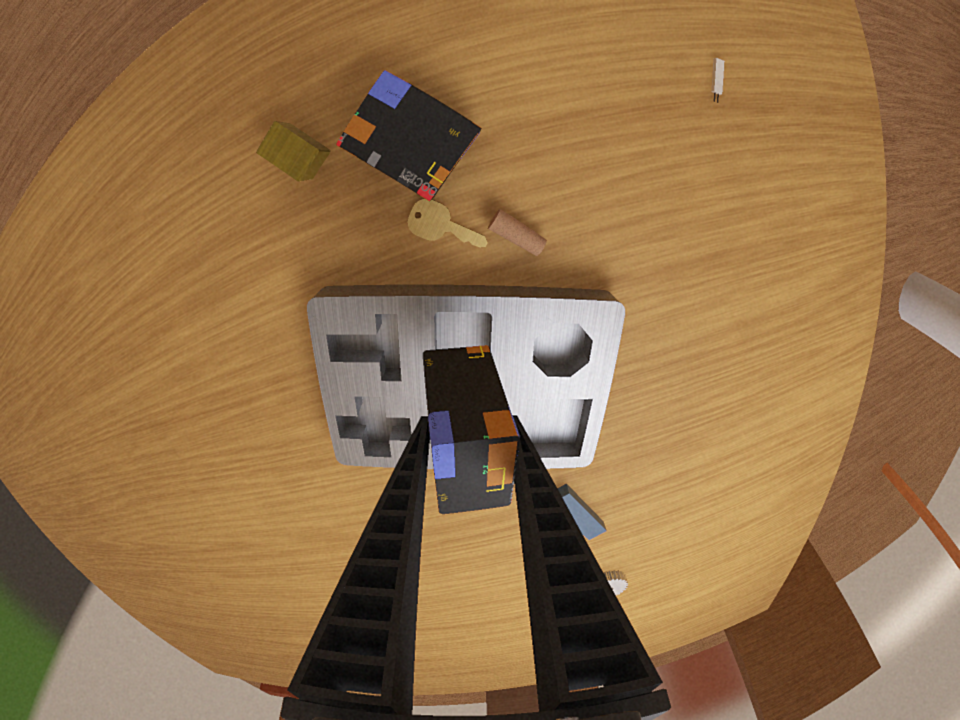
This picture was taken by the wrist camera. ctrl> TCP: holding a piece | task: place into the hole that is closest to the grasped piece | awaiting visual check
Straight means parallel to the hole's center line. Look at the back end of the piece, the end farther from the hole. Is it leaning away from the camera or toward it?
Away

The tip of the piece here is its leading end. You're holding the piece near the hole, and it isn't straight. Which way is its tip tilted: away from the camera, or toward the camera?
toward

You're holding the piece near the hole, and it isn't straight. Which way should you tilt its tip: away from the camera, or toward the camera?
away

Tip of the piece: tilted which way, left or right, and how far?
8° to the left

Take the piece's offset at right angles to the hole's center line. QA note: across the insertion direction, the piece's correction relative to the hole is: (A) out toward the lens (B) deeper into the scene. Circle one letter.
B

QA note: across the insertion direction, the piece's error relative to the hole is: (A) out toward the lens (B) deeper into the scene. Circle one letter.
A

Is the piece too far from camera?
No

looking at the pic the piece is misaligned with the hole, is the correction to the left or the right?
to the right
